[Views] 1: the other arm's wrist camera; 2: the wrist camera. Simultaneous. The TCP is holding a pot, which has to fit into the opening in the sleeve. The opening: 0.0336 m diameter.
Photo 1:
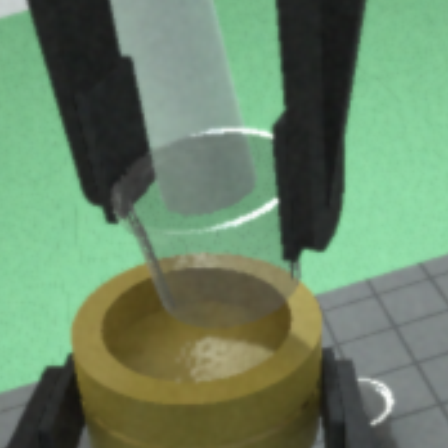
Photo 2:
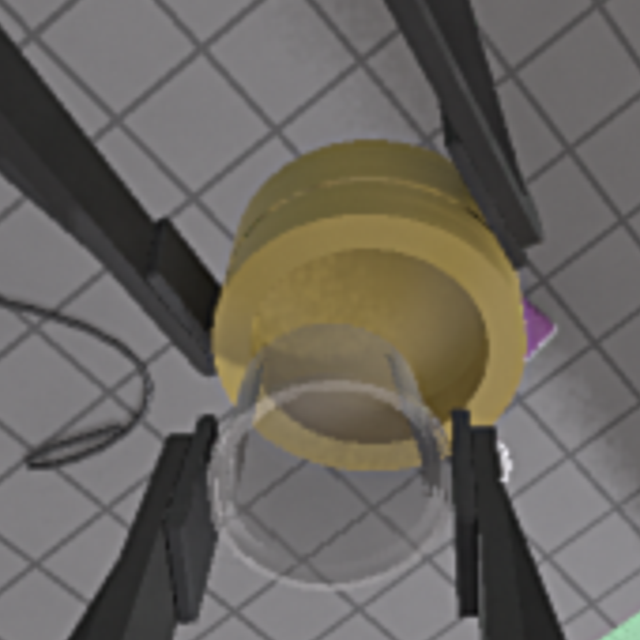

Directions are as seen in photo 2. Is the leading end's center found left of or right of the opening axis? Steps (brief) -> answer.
Leading end at (328, 403), opening at (369, 351)
Gap along the axis ≈ 8.0 mm
Pushed straight in, it lands at (331, 369)
Its miss has a component of 36.8 px left
Scale that way ≈ 7.09 px/mm
Offset = 36.8 / 7.09 = 5.2 mm
=> Left

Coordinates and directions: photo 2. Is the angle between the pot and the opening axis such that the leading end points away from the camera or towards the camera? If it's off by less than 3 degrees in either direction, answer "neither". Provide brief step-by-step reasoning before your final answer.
Leading end at (328, 403)
20 mm back along its center line: (332, 485)
If it were straight, that would be at (318, 503)
The difference has a component of 16.7 px towards the camera
At about 6.16 px/mm, that's 16.7 / 6.16 = 2.7 mm
Its back end leans asin(2.7 / 20) = 8° that way, so its leading end points away from the camera
=> Away

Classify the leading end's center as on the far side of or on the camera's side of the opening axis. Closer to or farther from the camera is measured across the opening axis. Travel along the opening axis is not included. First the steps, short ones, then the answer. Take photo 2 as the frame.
Photo 2: leading end at (328, 403), opening at (369, 351)
Photo 1: leading end at (230, 279), opening at (196, 319)
Let g be the gap along the axis, d the offset away from photo 2's camera, and s the offset to the right in photo 2
s ≈ -5.2 mm
In photo 2 it looks 7.4 mm out along the axis: 0.58 g + 0.82 d + 0.02 s = 7.4
In photo 1 it looks 6.2 mm out along the axis: 0.81 g + 0.47 d + 0.36 s = 6.2
Solving: g = 7.9 mm, d = 3.6 mm
=> Far side

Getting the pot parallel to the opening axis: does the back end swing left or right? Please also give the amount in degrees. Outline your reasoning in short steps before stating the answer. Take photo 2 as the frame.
Leading end at (328, 403)
20 mm back along its center line: (332, 485)
If it were straight, that would be at (318, 503)
The difference has a component of 12.9 px right
At about 8.19 px/mm, that's 12.9 / 8.19 = 1.6 mm
Its back end leans asin(1.6 / 20) = 5° that way, so its leading end points left
=> Left, 5 degrees

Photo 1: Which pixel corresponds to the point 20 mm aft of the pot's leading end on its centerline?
(206, 181)

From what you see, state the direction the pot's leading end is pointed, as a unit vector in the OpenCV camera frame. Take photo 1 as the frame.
[0.17, 0.79, 0.59]

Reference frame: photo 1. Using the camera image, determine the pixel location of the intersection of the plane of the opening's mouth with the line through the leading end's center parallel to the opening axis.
(232, 317)

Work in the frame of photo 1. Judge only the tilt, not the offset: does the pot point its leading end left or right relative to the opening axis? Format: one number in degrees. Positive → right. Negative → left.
+8

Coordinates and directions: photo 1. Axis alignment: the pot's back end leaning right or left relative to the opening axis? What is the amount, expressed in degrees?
Left, 8 degrees

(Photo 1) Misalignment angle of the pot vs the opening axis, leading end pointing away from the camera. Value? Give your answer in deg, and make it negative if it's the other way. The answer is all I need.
+4

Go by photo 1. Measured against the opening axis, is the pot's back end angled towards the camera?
Yes
